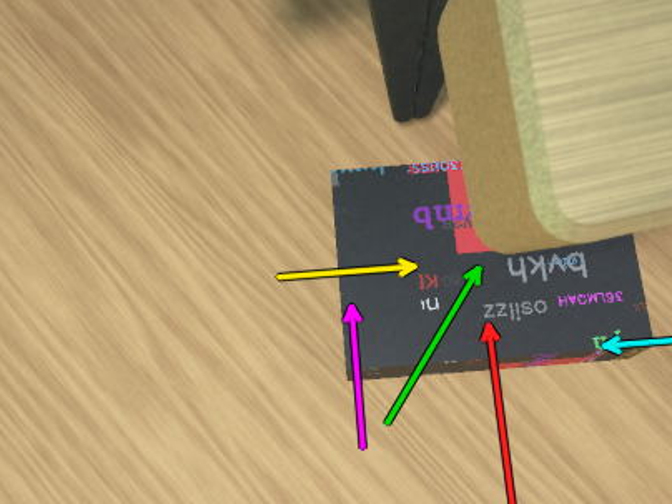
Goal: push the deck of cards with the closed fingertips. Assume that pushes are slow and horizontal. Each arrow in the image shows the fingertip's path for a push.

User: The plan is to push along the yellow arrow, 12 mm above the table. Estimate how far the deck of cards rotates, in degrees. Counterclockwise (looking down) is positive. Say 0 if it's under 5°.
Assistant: 0
